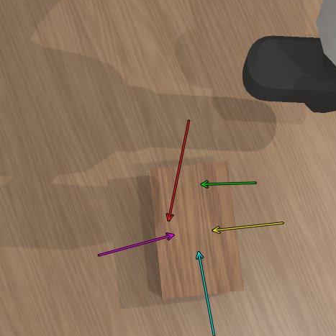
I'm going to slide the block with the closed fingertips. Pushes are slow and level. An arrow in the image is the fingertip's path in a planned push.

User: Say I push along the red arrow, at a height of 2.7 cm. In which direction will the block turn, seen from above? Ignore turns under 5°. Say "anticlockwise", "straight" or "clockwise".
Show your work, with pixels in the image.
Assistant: The push goes from (188, 120) to (168, 220).
In the image, it goes mostly down.
The center of mass is at (194, 230).
The push's line passes left of the center of mass.
Pushing down, left of the center of mass, turns it counterclockwise.
Answer: anticlockwise
